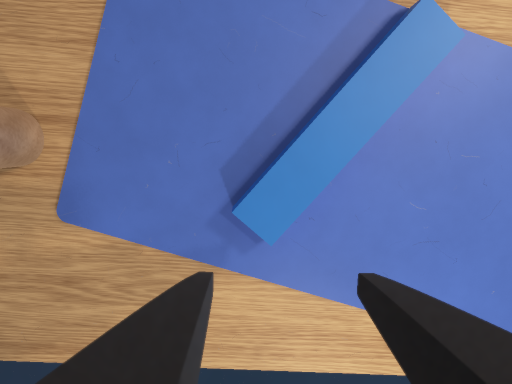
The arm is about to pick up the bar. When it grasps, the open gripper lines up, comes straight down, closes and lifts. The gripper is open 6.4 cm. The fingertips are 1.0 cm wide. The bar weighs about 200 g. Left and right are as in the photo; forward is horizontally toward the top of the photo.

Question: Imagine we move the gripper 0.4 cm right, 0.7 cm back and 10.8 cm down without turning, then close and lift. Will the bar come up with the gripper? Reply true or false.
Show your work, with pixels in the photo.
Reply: Open fingertips: (232, 230) and (314, 231)
Their height above the table: 3.4 cm
Way in: clear.
Between the pads: nothing. They close 1.0 cm short of it.
Answer: false

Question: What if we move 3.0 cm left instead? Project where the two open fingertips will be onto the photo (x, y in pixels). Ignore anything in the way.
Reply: (143, 283) and (289, 284)

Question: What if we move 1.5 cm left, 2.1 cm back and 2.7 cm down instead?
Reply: (190, 298) and (310, 299)

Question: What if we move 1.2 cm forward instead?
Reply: (212, 255) and (359, 256)

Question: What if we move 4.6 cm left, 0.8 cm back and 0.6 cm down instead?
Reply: (113, 295) and (253, 296)

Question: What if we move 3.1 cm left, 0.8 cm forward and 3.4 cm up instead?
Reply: (107, 304) and (301, 304)

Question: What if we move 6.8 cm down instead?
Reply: (223, 237) and (321, 238)

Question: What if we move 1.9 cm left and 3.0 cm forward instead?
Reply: (167, 216) and (318, 218)
